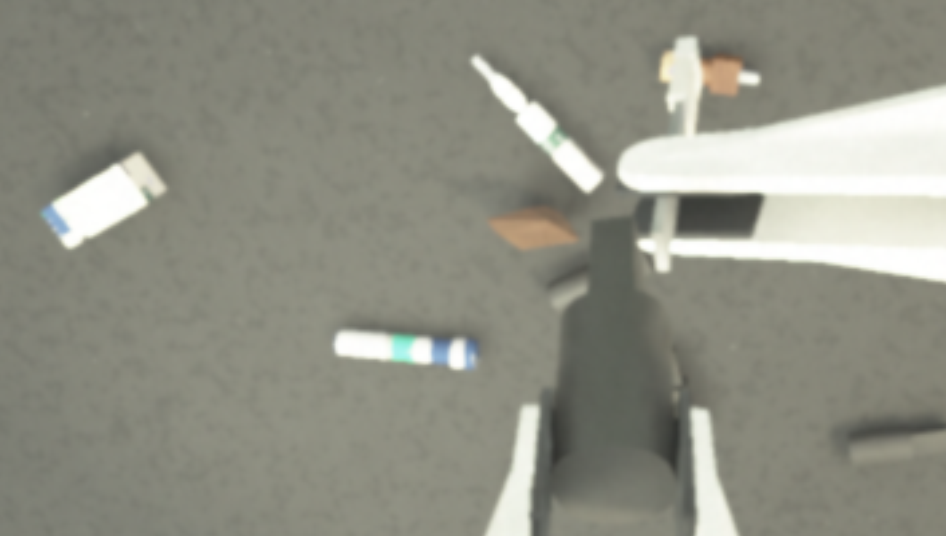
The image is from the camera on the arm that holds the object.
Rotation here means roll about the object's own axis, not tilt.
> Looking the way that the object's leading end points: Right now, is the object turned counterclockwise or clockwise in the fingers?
counterclockwise
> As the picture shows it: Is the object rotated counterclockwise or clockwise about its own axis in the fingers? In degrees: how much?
counterclockwise, 10.4°
